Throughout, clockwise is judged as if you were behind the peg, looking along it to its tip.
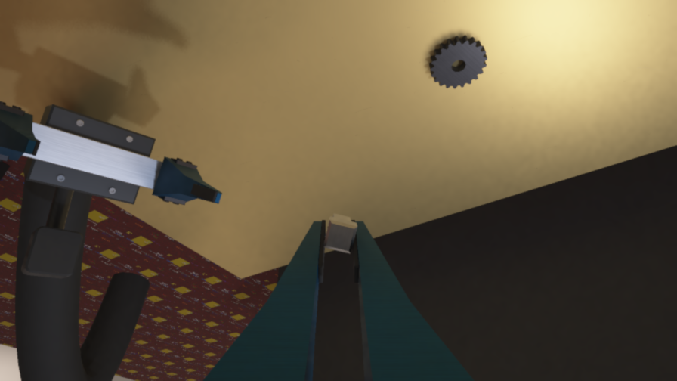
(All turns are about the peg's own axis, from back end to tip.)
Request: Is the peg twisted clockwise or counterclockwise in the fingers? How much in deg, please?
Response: Clockwise, 14 degrees
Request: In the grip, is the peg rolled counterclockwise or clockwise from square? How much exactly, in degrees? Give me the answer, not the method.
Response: Clockwise, 14 degrees
